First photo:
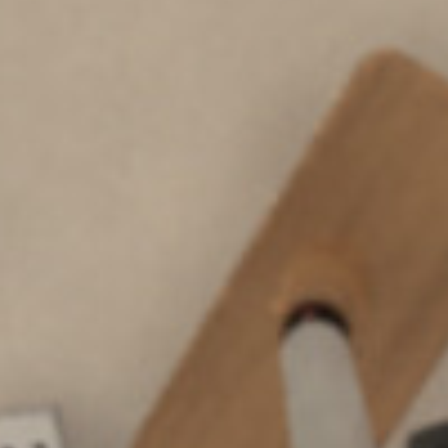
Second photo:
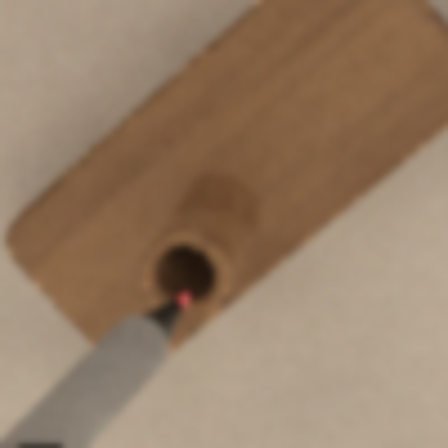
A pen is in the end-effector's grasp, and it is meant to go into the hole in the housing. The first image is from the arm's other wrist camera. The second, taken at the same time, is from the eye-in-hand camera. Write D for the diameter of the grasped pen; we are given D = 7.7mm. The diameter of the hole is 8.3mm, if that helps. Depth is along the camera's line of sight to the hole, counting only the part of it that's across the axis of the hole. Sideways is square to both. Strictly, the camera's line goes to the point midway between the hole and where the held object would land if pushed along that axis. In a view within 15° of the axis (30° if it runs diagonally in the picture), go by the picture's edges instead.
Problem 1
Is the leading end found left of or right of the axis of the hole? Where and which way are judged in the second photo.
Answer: right

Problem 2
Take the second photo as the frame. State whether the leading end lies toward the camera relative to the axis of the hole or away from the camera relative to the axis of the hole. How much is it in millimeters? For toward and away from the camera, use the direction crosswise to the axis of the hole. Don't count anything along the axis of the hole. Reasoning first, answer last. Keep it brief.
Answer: The second photo: leading end at (185, 296), hole at (184, 275)
The first photo: leading end at (307, 314), hole at (316, 334)
Let g be the gap along the axis, d the offset away from the second photo's camera, and s the offset to the right in the second photo
s ≈ 1.5 mm
In the second photo it looks 2.3 mm out along the axis: 0.4 g + 0.92 d - 0.01 s = 2.3
In the first photo it looks -2.2 mm out along the axis: 0.31 g - 0.95 d + 0.04 s = -2.2
Solving: g = 0.2 mm, d = 2.4 mm
So: away, 2.4 mm

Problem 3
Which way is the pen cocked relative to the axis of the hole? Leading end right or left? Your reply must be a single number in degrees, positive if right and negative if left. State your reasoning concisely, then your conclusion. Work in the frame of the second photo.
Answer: Leading end at (185, 296)
30 mm back along its center line: (104, 382)
If it were straight, that would be at (136, 388)
The difference has a component of 30.8 px left
At about 8.53 px/mm, that's 30.8 / 8.53 = 3.6 mm
Its rear end leans asin(3.6 / 30) = 7° that way, so its leading end points right
So: +7

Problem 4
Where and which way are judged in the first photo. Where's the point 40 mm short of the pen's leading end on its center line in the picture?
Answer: (327, 417)

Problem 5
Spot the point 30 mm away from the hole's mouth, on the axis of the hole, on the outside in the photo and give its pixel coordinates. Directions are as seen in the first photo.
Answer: (295, 418)

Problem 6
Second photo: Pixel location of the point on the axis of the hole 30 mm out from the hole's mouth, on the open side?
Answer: (134, 364)

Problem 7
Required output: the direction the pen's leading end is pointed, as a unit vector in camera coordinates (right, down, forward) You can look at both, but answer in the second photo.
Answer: [0.17, -0.19, 0.97]

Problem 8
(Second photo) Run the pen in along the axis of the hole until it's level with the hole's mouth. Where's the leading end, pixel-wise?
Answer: (186, 296)

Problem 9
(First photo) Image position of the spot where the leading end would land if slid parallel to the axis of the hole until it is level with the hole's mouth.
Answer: (308, 313)
